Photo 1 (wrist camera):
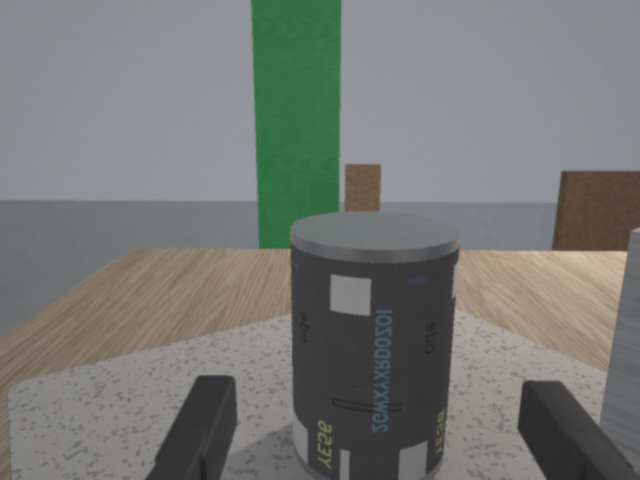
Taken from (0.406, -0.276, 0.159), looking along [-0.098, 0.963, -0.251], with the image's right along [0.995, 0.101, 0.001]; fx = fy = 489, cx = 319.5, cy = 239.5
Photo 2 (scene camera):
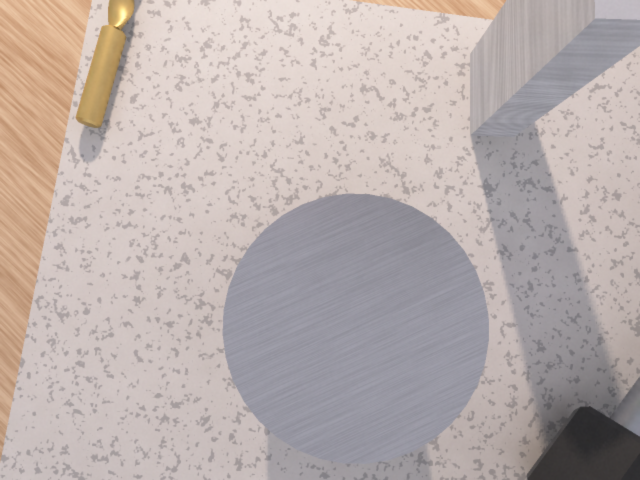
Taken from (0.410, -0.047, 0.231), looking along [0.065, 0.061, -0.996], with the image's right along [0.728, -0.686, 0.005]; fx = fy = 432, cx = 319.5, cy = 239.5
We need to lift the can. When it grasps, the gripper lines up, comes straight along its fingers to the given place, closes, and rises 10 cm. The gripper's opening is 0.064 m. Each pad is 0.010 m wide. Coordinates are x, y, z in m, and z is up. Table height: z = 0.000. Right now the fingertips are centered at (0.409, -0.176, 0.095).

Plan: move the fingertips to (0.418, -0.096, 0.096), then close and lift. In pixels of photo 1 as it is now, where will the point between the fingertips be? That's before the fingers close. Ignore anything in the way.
(398, 281)

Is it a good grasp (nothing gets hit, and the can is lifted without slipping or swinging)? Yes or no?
No
